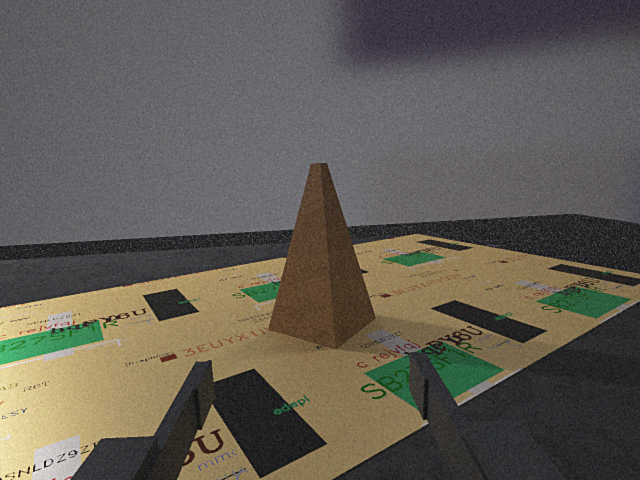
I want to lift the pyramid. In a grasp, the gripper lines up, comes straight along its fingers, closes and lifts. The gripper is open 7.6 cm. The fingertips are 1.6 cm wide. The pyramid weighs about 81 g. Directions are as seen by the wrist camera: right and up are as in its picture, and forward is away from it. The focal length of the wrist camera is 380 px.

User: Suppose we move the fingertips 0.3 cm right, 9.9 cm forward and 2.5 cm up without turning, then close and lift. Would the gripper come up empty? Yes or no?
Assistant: Yes
